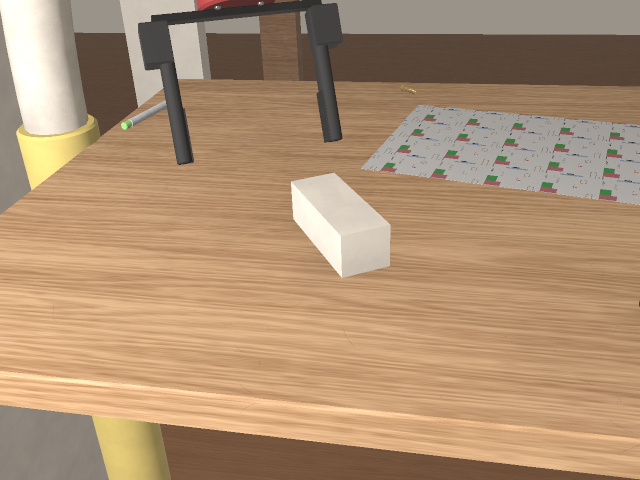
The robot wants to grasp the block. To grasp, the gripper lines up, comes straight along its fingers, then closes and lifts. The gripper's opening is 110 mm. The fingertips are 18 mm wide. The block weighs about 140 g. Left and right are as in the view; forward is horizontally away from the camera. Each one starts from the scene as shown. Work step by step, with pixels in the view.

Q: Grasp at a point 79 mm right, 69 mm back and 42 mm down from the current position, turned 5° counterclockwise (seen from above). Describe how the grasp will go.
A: Open fingertips: (296, 252) and (430, 220)
Their height above the table: 32 mm
Way in: clear.
The fingers overlap it by 9 mm from their tips.
Width at the pads: 40 mm
Once gripped, the pads press on it head-on.
Weight: about 140 g
Center of mass: (337, 221)
The pads can hold that.
Answer: It's held firmly, and lifts cleanly.

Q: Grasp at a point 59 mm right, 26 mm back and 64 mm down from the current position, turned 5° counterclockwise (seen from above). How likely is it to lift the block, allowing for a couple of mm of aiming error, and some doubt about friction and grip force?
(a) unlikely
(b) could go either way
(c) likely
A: Open fingertips: (274, 249) and (398, 220)
Their height above the table: 10 mm
Way in: clear.
The fingers overlap it by 33 mm from their tips.
Width at the pads: 40 mm
Once gripped, the pads press on it head-on.
Weight: about 140 g
Center of mass: (337, 221)
The pads can hold that.
Answer: c

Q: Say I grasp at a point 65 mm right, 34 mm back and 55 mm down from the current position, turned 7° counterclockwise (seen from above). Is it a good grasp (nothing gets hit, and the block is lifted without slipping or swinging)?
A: Open fingertips: (280, 245) and (405, 214)
Their height above the table: 20 mm
Way in: clear.
The fingers overlap it by 23 mm from their tips.
Width at the pads: 40 mm
Once gripped, the pads press on it head-on.
Weight: about 140 g
Center of mass: (337, 221)
The pads can hold that.
Answer: Yes.
